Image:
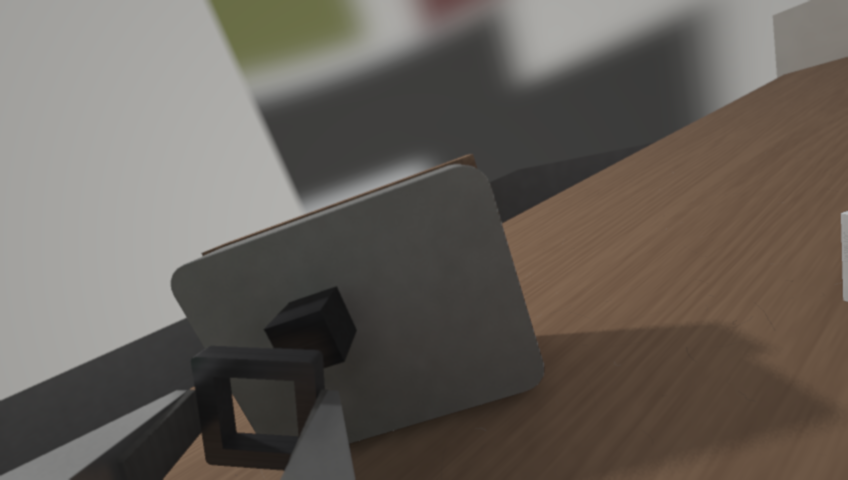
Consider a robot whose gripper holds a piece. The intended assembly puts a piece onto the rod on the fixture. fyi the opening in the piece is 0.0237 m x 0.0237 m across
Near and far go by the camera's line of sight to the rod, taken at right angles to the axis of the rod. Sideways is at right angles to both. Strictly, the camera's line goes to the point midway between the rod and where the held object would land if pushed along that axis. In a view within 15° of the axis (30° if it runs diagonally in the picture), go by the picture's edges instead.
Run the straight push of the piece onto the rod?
Not yet. Tilt the piece's back end 6° to the right, pivoting on its leading end. Turn it 20° anticlockwise, as seen from its back end. Move the piece 16.3 mm toward the viewer. Then push it straight on.

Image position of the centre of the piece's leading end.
[269, 401]

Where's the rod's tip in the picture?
[304, 345]

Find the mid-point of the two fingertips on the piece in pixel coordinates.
[262, 408]

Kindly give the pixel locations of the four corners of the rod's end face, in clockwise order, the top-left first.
[263, 329], [320, 310], [344, 362], [290, 379]

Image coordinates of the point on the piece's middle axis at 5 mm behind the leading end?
[259, 412]

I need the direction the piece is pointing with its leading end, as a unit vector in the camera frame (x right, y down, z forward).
[0.08, -0.18, 0.98]

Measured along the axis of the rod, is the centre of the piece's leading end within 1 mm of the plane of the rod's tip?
No

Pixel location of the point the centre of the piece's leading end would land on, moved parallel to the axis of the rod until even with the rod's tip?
[281, 382]
